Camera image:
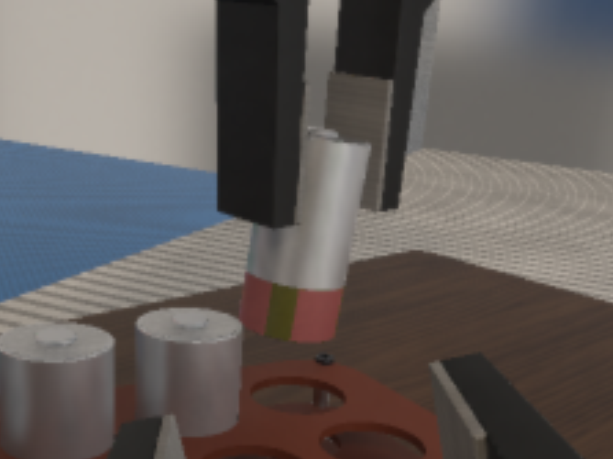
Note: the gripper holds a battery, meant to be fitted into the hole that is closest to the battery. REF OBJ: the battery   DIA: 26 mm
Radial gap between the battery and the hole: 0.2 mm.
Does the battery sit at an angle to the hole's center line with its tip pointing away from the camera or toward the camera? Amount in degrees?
3 degrees toward
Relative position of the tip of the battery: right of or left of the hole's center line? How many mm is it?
4 mm left
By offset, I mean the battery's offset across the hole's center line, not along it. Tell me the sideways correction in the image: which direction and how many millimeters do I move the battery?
Right, 4 mm
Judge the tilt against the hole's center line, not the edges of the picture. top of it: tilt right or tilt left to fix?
left
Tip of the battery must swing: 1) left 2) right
2
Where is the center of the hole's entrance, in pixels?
(297, 394)
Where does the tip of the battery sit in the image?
(286, 327)
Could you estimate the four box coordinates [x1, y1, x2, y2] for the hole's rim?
[249, 376, 345, 414]
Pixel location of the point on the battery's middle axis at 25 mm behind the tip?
(302, 234)
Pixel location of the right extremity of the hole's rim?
(345, 398)
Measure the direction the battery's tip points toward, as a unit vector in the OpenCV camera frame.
[-0.17, 0.92, 0.34]
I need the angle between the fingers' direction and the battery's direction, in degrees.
7
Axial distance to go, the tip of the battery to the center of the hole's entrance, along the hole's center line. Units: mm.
19 mm
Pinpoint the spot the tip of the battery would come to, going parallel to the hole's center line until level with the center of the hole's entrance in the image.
(281, 394)
